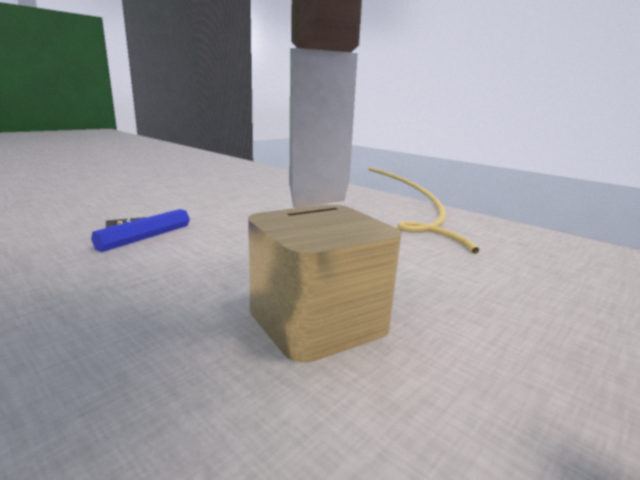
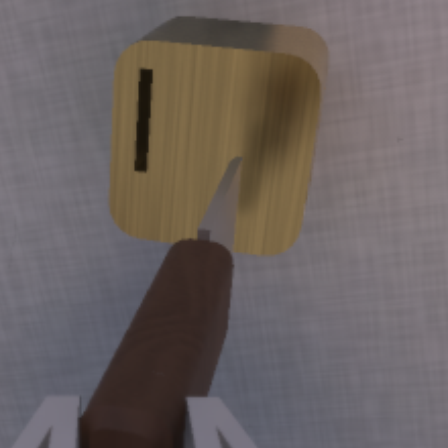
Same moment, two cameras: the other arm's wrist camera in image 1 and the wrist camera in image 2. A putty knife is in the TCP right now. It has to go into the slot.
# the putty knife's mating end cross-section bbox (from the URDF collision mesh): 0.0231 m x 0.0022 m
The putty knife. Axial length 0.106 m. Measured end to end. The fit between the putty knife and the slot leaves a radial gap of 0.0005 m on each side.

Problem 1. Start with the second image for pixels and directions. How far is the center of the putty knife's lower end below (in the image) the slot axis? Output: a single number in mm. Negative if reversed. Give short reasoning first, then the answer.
Leading end at [235, 200], slot at [143, 121]
Gap along the axis ≈ 10.9 mm
Pushed straight in, it lands at [241, 186]
Its miss has a component of 58.3 px toward the bottom of the picture
Scale that way ≈ 4.2 px/mm
Offset = 58.3 / 4.2 = 13.9 mm
=> 13.9
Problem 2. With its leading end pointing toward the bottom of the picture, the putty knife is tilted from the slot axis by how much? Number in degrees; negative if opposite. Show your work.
Leading end at [235, 200]
50 mm back along its center line: [197, 294]
If it were straight, that would be at [196, 290]
The difference has a component of 3.8 px toward the bottom of the picture
At about 5.19 px/mm, that's 3.8 / 5.19 = 0.7 mm
Its rear end leans asin(0.7 / 50) = 1° that way, so its leading end points toward the top of the picture
=> -1
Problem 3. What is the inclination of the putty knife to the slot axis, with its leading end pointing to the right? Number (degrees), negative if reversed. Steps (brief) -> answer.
Leading end at [235, 200]
50 mm back along its center line: [197, 294]
If it were straight, that would be at [196, 290]
The difference has a component of 1.2 px to the right
At about 5.64 px/mm, that's 1.2 / 5.64 = 0.2 mm
Its rear end leans asin(0.2 / 50) = 0° that way
=> 0
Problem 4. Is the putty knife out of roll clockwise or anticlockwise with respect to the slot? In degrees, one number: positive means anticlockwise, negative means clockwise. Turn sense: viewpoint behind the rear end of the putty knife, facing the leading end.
1
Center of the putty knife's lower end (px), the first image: [319, 204]
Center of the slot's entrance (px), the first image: [313, 211]
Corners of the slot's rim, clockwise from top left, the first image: [286, 213], [335, 207], [339, 209], [289, 215]
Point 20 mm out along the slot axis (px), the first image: [315, 164]
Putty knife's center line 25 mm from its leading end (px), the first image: [322, 130]
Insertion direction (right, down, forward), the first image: [-0.04, 0.93, 0.35]
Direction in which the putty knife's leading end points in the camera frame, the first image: [-0.03, 0.93, 0.37]
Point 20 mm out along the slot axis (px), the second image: [122, 143]
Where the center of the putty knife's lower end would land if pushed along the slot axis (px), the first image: [318, 233]
